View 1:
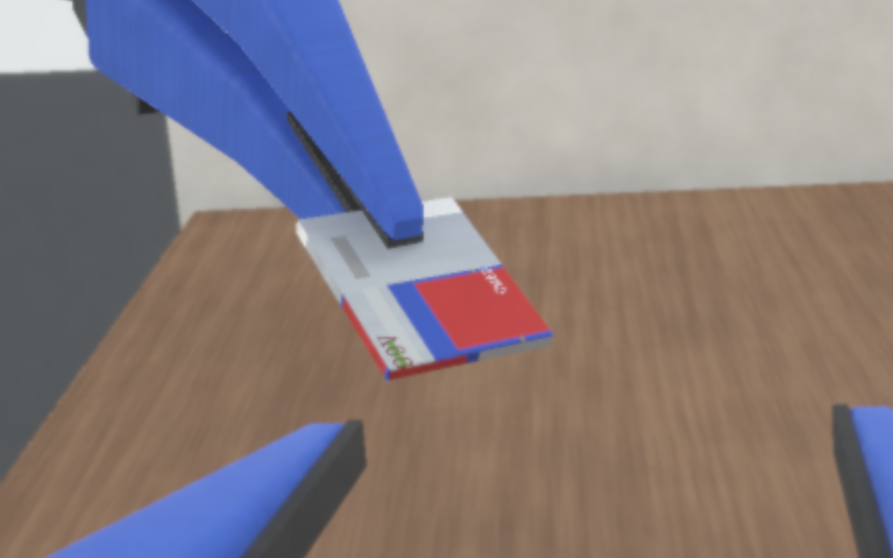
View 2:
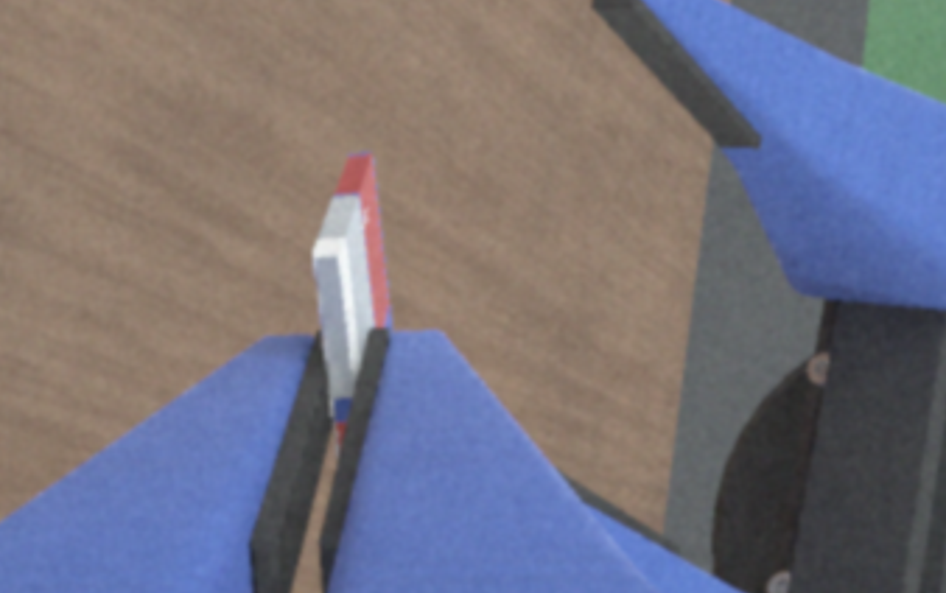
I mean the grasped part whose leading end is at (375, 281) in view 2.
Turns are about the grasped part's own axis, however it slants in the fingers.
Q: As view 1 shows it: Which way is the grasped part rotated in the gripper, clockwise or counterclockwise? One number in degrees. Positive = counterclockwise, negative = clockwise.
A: -3.0

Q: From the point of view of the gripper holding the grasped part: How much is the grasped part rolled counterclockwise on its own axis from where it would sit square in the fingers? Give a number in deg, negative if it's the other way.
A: 3.0

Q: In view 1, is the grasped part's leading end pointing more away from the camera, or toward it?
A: Toward
